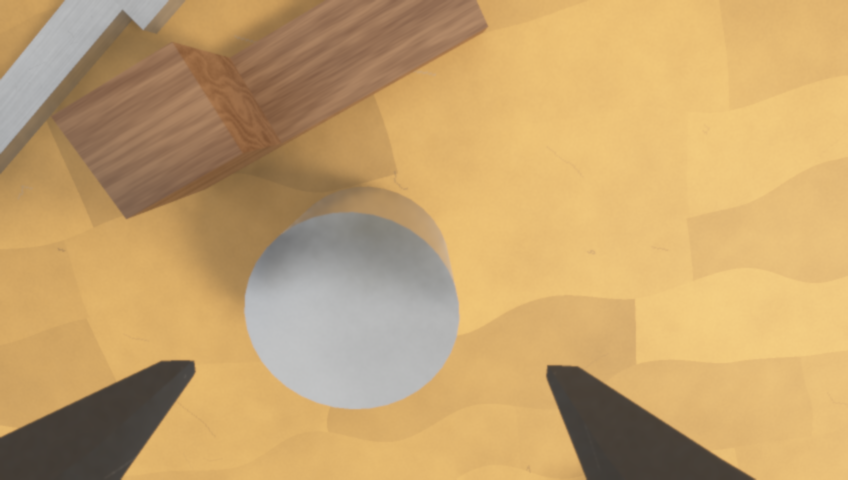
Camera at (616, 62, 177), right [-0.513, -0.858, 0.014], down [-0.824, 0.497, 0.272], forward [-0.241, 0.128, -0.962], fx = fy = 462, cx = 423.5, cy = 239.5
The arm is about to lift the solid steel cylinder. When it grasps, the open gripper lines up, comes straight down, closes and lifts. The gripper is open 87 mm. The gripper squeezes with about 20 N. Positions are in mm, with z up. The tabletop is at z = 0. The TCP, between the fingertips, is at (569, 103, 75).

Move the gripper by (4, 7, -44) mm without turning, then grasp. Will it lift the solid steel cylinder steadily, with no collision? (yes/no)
yes

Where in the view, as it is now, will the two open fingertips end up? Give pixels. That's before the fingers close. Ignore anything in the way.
(231, 296) and (489, 300)
